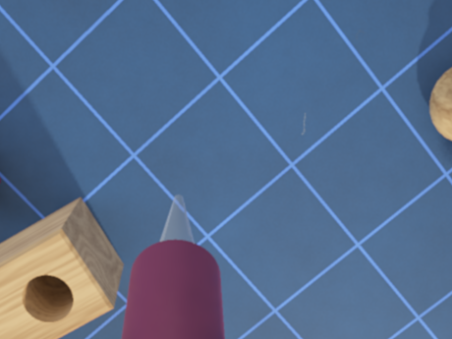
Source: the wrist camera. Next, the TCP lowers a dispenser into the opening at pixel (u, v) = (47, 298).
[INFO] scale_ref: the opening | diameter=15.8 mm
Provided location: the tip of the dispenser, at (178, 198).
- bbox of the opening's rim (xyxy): [22, 275, 73, 322]
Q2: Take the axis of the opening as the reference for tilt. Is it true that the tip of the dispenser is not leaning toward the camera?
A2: No
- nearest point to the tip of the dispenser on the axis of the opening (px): (32, 329)
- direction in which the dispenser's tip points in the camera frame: [0.00, -0.56, 0.83]
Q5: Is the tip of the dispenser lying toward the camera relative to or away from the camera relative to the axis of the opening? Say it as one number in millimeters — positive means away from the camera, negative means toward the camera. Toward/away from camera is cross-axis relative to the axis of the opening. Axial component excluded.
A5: -47.7
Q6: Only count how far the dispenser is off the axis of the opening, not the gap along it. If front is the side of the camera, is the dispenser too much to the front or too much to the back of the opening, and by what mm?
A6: Too much to the front, 47.7 mm.
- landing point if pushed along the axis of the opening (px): (177, 181)
